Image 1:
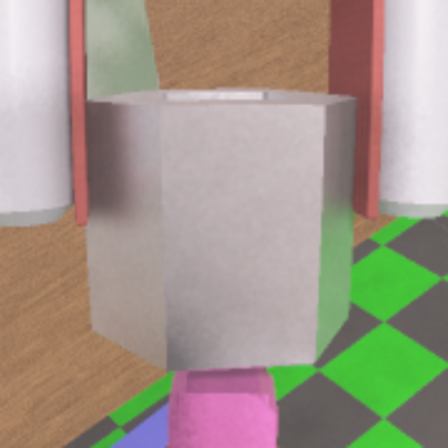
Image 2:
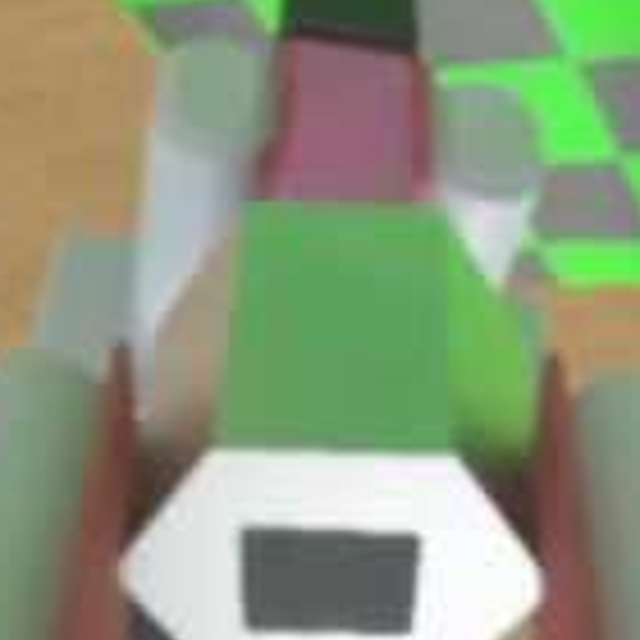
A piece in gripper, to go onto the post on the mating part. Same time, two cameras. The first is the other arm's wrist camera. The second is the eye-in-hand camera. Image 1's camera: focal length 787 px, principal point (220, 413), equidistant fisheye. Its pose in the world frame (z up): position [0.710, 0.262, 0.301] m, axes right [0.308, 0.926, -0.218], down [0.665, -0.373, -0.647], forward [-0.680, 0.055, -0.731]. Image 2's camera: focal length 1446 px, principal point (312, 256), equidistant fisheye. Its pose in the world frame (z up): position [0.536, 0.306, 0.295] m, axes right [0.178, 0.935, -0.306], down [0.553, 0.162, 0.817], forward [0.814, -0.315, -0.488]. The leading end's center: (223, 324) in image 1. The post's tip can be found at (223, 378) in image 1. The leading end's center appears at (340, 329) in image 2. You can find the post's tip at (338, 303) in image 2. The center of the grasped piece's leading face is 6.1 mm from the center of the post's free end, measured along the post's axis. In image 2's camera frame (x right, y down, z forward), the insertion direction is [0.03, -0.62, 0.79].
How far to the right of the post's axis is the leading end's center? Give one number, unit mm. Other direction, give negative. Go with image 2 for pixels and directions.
0.3
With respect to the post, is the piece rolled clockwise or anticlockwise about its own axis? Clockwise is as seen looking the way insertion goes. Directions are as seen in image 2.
anticlockwise
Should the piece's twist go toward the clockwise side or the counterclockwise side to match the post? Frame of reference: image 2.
clockwise
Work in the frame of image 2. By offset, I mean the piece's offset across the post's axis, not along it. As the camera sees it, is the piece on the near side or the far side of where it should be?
the near side
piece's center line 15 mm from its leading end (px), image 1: (222, 201)
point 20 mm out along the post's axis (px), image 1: (225, 213)
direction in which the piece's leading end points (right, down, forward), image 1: [0.00, 0.89, 0.45]
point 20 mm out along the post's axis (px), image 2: (334, 467)
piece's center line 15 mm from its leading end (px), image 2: (335, 460)
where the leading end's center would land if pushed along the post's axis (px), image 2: (341, 284)
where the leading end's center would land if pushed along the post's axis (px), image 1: (222, 371)
